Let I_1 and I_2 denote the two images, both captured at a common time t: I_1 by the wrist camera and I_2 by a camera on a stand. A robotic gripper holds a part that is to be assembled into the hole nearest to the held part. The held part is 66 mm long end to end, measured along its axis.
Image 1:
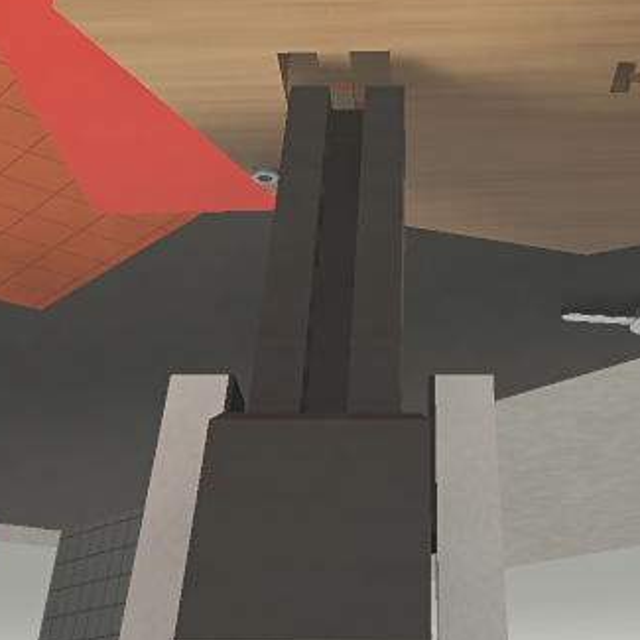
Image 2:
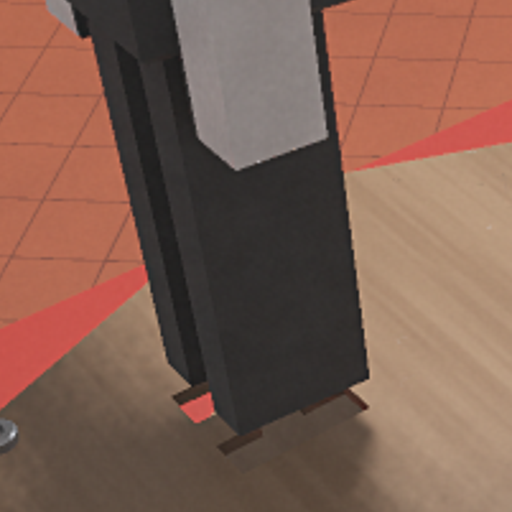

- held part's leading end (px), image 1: (350, 119)
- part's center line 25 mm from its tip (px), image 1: (339, 275)
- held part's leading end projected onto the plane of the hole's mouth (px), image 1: (351, 83)

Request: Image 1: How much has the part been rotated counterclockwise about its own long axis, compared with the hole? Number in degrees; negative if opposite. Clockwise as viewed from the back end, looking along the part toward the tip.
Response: 0

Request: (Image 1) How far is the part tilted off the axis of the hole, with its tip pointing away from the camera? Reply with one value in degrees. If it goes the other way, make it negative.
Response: 4

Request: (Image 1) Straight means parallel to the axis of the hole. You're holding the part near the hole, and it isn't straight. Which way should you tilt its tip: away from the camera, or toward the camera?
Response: toward
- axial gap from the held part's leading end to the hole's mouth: 6.5 mm
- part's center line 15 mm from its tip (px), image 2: (248, 260)
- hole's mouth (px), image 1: (337, 83)
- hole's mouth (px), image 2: (270, 402)

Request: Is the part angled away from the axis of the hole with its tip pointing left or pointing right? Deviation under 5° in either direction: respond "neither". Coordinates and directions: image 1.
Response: neither

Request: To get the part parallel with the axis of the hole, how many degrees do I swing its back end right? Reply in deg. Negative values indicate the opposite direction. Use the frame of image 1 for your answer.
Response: 2
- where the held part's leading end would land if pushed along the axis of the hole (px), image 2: (279, 412)
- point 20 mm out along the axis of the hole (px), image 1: (331, 201)

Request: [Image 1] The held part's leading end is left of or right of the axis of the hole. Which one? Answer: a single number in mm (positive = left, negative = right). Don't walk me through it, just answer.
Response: -2.3
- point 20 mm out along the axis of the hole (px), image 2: (234, 266)

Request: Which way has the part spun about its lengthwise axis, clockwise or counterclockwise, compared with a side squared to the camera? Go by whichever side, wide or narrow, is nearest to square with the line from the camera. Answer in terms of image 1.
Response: counterclockwise
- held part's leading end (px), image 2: (268, 370)

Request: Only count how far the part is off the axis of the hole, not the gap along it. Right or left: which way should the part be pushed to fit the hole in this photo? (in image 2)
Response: It should be pushed to the left.
